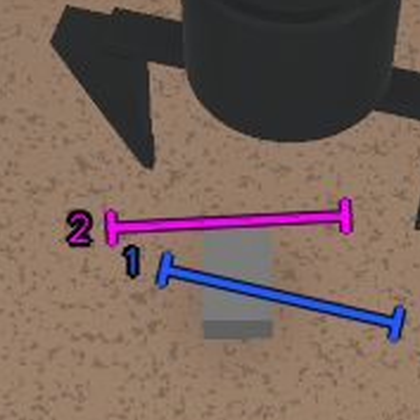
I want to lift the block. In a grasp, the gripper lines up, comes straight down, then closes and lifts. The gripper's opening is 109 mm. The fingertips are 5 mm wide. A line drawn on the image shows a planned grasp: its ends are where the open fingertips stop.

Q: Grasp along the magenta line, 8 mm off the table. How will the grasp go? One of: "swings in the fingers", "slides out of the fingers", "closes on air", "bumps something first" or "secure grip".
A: closes on air
